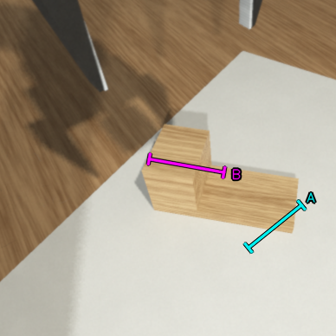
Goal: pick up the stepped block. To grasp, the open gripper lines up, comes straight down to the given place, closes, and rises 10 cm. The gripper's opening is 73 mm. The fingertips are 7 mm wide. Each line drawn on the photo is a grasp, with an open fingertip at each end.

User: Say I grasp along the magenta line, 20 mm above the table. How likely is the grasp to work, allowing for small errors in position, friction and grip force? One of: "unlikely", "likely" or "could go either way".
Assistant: likely
